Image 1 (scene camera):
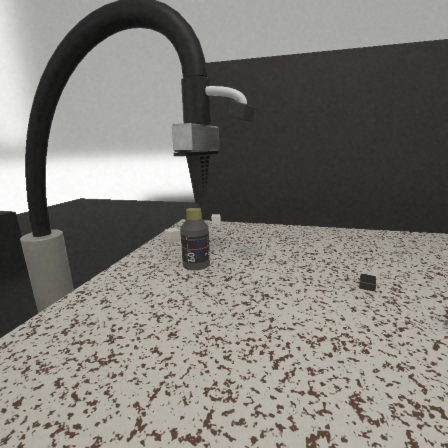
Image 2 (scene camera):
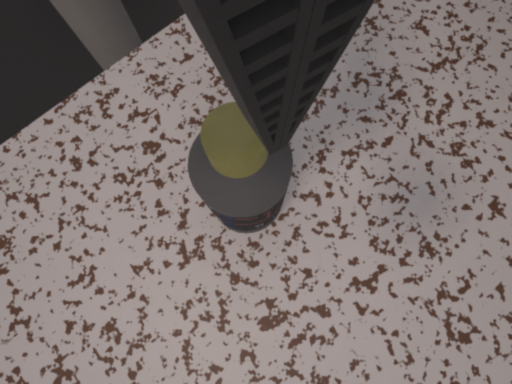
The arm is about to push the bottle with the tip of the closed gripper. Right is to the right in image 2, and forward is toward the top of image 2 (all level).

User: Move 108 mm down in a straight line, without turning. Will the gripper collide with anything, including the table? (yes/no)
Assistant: yes
